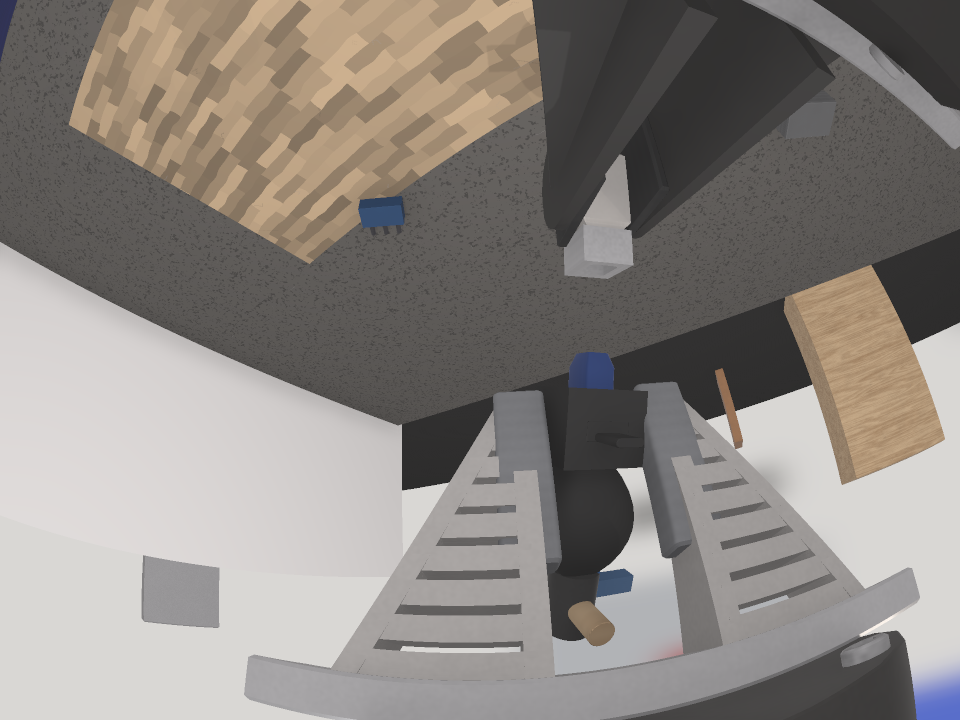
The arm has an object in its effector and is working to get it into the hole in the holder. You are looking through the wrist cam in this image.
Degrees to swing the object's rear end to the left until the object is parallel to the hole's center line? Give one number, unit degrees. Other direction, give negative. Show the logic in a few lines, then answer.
Tip at (591, 353)
30 mm back along its center line: (578, 530)
If it were straight, that would be at (583, 528)
The difference has a component of 5.0 px to the left
At about 5.81 px/mm, that's 5.0 / 5.81 = 0.9 mm
Its rear end leans asin(0.9 / 30) = 2° that way, so its tip points to the right
Answer: -2
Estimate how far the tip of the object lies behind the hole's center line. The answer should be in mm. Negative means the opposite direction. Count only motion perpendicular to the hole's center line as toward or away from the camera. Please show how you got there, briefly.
Tip at (591, 353), hole at (597, 270)
Gap along the axis ≈ 16.3 mm
Pushed straight in, it lands at (590, 256)
Its miss has a component of 13.6 px toward the viewer
Scale that way ≈ 1.39 px/mm
Offset = 13.6 / 1.39 = 9.8 mm
Answer: -9.8
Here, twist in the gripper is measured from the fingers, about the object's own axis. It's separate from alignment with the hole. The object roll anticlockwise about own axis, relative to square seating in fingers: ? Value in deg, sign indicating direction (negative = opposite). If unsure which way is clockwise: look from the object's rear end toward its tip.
-14
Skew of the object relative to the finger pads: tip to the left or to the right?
Right
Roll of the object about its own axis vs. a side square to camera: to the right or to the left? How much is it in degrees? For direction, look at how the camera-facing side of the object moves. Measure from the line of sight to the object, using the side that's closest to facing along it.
27° right
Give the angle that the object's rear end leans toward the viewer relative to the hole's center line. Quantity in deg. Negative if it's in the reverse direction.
+2
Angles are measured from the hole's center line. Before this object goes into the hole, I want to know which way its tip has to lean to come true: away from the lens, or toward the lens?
Toward the lens
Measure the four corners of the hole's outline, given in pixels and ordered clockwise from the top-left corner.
(576, 274), (591, 264), (618, 266), (602, 276)
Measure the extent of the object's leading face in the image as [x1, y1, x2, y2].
[575, 351, 609, 355]
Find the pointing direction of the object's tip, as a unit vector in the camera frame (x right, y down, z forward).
[0.06, -1.00, 0.06]
